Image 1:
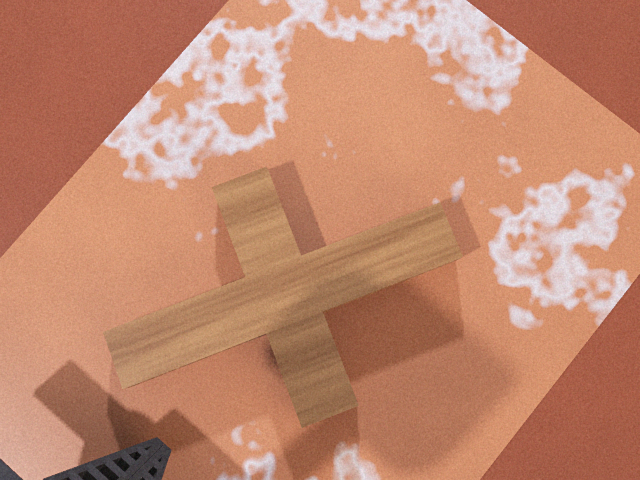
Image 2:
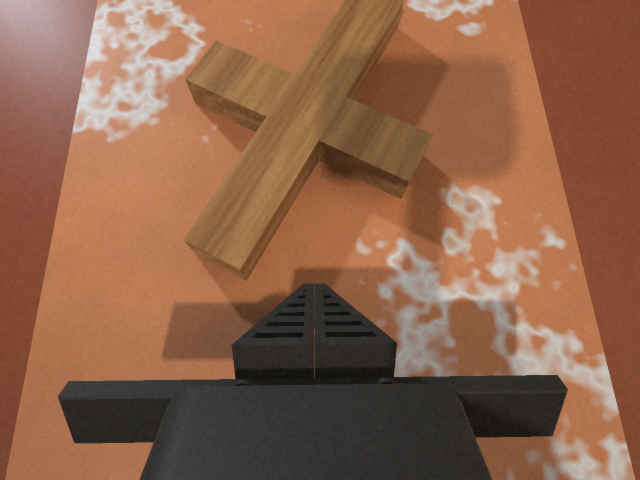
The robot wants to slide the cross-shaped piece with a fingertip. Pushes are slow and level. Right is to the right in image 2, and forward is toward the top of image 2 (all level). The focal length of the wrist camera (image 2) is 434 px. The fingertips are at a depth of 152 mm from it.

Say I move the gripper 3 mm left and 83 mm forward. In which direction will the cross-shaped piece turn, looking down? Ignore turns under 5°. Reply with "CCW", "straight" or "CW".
straight
